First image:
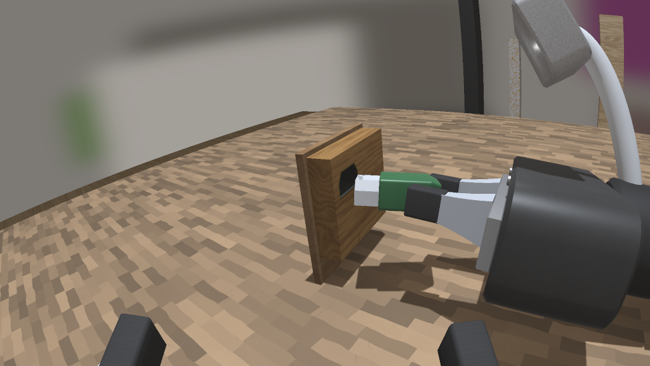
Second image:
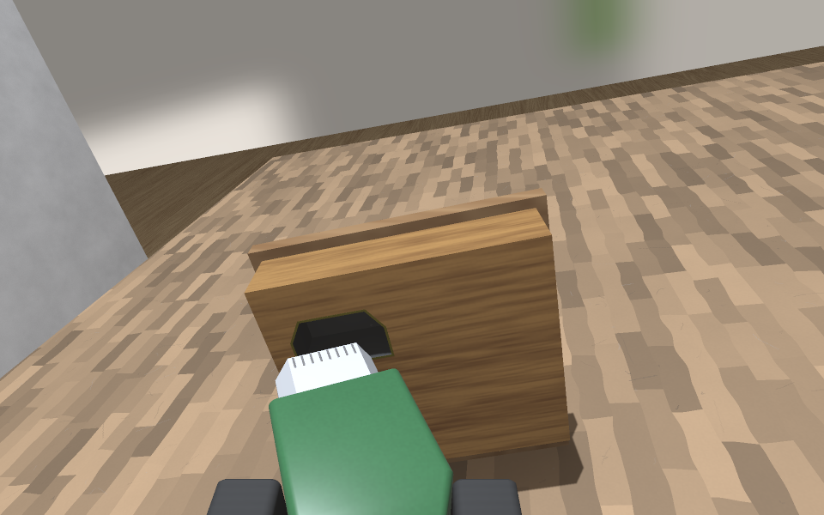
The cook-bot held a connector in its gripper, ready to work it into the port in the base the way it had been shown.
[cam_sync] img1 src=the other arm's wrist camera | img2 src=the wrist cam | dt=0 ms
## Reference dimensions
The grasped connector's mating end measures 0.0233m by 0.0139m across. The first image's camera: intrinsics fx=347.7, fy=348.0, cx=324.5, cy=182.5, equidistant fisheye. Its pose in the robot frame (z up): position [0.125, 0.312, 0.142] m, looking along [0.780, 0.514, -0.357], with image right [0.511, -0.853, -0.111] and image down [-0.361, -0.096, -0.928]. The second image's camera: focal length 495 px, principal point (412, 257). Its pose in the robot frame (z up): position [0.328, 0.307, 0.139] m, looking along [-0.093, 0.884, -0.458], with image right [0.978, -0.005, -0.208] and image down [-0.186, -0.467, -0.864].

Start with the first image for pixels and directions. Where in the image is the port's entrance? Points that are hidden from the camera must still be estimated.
(348, 179)
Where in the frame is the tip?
(356, 188)
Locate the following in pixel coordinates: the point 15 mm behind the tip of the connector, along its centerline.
(382, 189)
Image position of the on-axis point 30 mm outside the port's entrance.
(396, 184)
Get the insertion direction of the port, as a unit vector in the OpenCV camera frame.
[-0.85, -0.10, 0.51]
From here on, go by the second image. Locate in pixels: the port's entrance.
(339, 340)
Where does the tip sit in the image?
(324, 372)
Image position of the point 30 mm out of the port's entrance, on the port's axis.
(320, 434)
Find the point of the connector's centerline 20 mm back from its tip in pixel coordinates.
(345, 433)
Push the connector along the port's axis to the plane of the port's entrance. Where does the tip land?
(328, 355)
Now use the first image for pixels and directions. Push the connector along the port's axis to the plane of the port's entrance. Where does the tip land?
(346, 187)
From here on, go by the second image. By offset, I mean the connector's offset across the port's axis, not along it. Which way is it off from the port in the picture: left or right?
Left
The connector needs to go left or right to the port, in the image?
Right
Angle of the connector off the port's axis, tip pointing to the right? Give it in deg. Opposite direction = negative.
-21
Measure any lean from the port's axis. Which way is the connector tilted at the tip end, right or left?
Left
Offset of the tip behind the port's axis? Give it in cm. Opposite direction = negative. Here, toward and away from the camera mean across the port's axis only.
+0.5
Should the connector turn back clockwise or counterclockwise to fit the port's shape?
counterclockwise
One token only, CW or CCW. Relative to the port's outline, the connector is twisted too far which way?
CW
